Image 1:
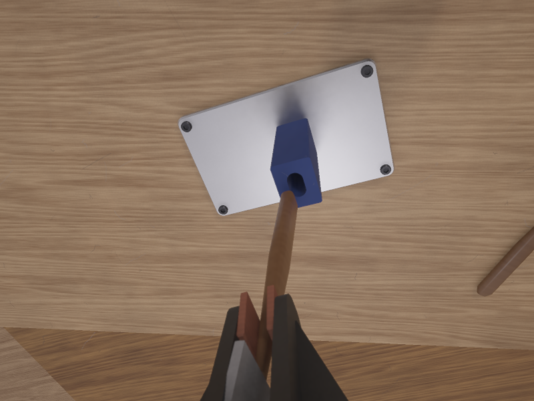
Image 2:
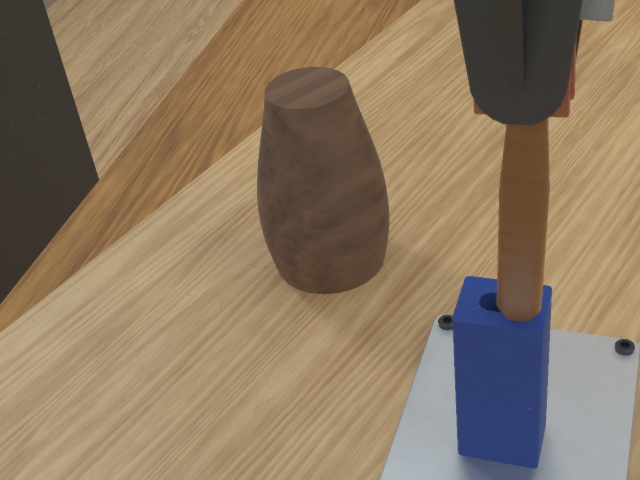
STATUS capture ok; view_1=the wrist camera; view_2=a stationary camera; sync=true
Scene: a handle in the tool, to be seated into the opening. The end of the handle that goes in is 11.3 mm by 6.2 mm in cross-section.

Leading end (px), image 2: (518, 315)
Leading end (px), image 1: (290, 196)
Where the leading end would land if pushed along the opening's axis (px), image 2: (518, 316)
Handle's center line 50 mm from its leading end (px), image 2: (525, 163)
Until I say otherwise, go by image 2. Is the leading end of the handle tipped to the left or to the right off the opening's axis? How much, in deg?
Left, 1 degree
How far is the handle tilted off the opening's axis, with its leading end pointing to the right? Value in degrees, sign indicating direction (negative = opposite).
-1
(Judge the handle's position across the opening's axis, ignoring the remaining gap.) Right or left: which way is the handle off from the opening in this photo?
It's off to the right.
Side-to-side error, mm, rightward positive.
4.0 mm
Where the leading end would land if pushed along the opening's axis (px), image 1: (290, 196)
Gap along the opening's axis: 0.4 mm
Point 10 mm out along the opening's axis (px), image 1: (296, 196)
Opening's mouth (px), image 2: (502, 302)
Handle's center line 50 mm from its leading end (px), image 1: (277, 275)
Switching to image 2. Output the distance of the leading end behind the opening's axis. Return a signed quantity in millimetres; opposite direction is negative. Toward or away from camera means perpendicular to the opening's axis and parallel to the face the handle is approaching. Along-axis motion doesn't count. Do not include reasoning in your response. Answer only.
-5.1
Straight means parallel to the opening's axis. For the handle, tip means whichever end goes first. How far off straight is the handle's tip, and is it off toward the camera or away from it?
5°, away from the camera
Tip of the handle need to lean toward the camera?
Yes
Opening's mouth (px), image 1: (296, 185)
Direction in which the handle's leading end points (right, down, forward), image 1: [0.14, -0.54, 0.83]
